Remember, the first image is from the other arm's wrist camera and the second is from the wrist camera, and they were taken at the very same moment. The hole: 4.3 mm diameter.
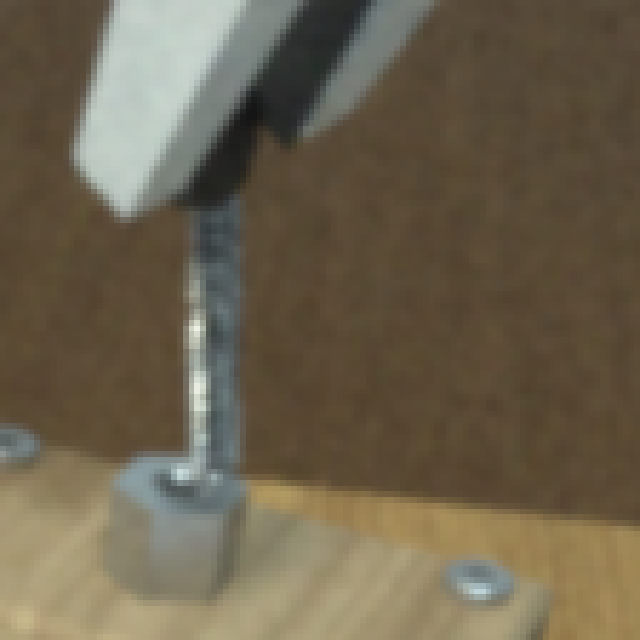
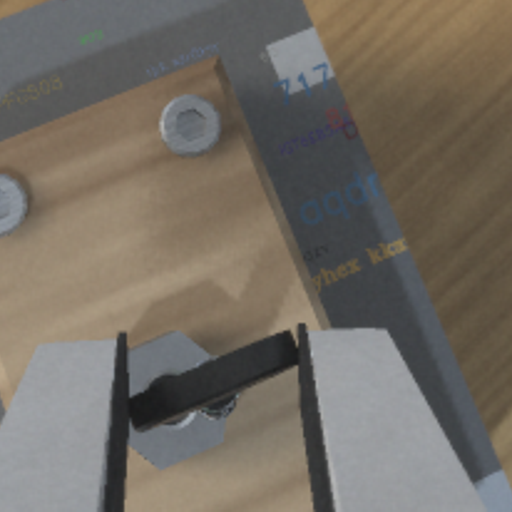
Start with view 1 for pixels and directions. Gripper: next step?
Swing the grasped screw's back end 7 deg to the right and 2 deg further from the camera, pivoting on its tip. Move the grasped screw 2.4 mm to the left and 3.0 mm nearer to the camera. Then slide it straight in.
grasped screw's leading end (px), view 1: [212, 467]
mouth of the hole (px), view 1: [181, 484]
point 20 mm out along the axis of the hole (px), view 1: [213, 263]
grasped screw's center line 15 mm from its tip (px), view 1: [214, 307]
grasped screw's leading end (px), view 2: [214, 396]
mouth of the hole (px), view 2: [169, 399]
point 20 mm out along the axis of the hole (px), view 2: [192, 407]
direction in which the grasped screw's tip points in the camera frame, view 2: [-0.02, 0.34, 0.94]
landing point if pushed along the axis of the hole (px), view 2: [214, 396]
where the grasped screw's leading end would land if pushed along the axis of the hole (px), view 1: [211, 471]
